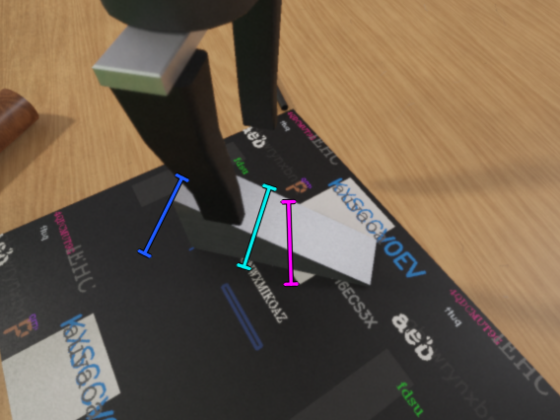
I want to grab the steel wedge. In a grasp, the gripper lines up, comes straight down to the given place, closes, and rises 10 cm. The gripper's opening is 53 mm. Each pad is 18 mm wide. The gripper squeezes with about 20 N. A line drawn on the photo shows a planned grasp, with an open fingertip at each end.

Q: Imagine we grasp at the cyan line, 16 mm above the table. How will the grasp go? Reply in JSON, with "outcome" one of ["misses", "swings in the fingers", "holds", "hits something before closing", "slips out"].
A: {"outcome": "holds"}
